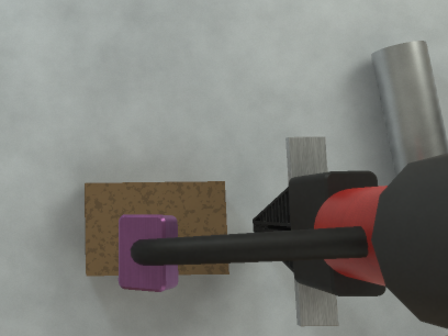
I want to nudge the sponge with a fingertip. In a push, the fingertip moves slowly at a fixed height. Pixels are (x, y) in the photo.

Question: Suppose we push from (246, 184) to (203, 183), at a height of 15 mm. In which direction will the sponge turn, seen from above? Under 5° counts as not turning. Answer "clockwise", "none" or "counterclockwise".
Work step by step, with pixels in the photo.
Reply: In the photo, it goes mostly left.
The center of mass is at (153, 227).
The push's line passes above the center of mass.
Pushing left, above the center of mass, turns it counterclockwise.
Answer: counterclockwise
